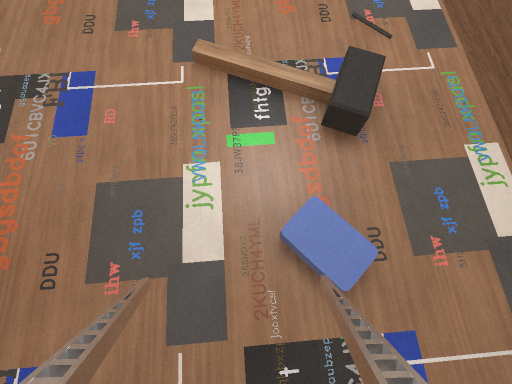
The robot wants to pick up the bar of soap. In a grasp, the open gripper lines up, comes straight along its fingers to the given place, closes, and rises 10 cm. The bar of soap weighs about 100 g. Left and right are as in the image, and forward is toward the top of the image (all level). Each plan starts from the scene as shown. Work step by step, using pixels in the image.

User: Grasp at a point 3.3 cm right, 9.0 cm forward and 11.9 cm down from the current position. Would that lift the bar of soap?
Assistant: Open fingertips: [227, 199] and [318, 198]
Their height above the table: 1.2 cm
Way in: a finger hits the bar of soap at [322, 204].
Answer: No

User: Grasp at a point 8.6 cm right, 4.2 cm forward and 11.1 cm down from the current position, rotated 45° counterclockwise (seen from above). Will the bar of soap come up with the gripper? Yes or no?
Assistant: Open fingertips: [292, 277] and [355, 207]
Their height above the table: 2.0 cm
Way in: clear.
The fingers overlap it by 0.9 cm from their tips.
Width at the pads: 5.6 cm
Once gripped, the pads press on it head-on.
Weight: about 100 g
Center of mass: [326, 243]
The pads can hold that.
Answer: Yes

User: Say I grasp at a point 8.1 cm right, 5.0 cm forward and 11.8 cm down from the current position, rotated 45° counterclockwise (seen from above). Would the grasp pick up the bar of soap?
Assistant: Open fingertips: [286, 269] and [347, 201]
Their height above the table: 1.2 cm
Way in: clear.
The fingers overlap it by 1.8 cm from their tips.
Width at the pads: 5.6 cm
Once gripped, the pads press on it head-on.
Weight: about 100 g
Center of mass: [326, 243]
The pads can hold that.
Answer: Yes

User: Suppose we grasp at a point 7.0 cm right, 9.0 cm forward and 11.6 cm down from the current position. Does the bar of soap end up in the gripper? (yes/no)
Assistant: Open fingertips: [260, 199] and [351, 198]
Their height above the table: 1.4 cm
Way in: clear.
The fingers overlap it by 1.5 cm from their tips.
They meet a corner or a slope.
That's too steep for friction to hold.
Answer: no

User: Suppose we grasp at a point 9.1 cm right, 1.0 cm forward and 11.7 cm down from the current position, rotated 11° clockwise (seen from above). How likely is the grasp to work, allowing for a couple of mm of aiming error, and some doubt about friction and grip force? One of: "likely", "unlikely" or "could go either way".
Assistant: Open fingertips: [281, 264] and [381, 282]
Their height above the table: 1.3 cm
Way in: clear.
The fingers overlap it by 1.6 cm from their tips.
They meet a corner or a slope.
That's too steep for friction to hold.
Answer: unlikely

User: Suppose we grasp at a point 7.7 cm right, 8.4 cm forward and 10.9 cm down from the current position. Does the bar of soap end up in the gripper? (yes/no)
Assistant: Open fingertips: [267, 201] and [361, 201]
Their height above the table: 2.2 cm
Way in: clear.
The fingers overlap it by 0.6 cm from their tips.
They meet a corner or a slope.
That's too steep for friction to hold.
Answer: no
